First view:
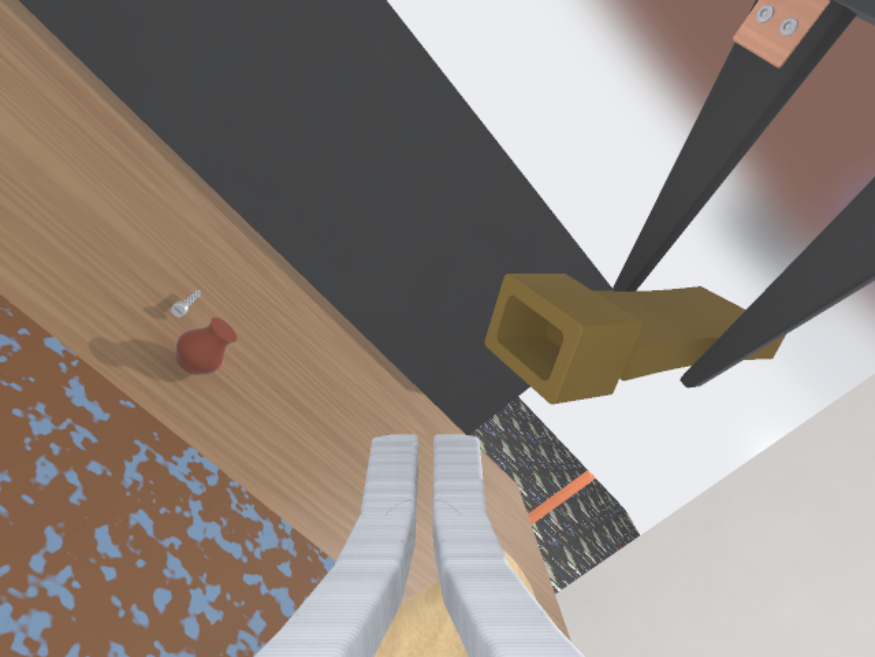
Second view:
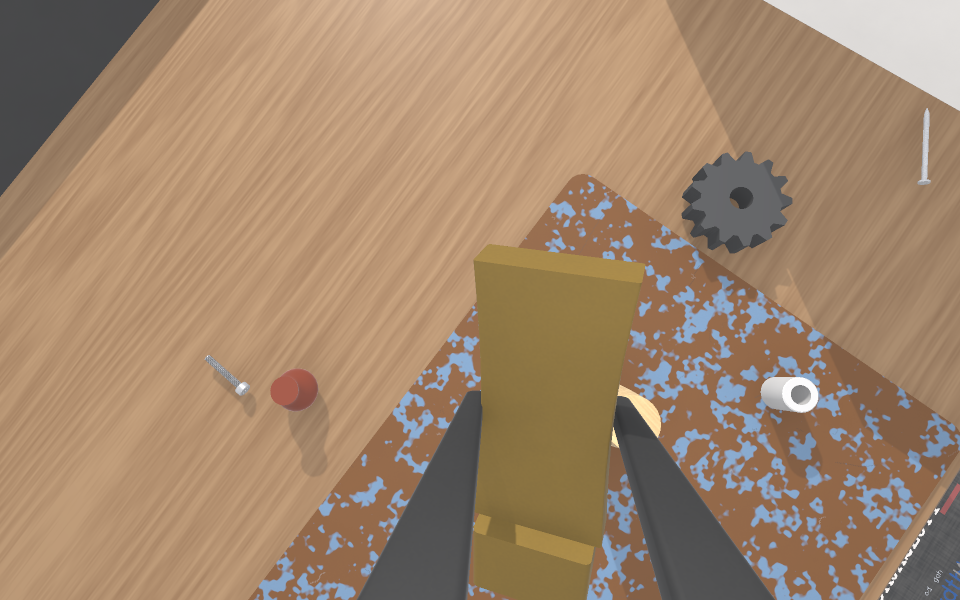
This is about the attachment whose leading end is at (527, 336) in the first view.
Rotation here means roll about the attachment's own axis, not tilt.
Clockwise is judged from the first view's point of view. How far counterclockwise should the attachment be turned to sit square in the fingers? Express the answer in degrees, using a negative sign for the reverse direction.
-16.3
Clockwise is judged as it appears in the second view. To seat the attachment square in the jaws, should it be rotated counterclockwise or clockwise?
Counterclockwise
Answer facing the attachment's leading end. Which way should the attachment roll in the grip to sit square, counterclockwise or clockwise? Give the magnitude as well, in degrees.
Clockwise, 16.3°
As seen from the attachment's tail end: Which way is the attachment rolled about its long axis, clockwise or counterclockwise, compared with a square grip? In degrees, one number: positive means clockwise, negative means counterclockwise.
16.3
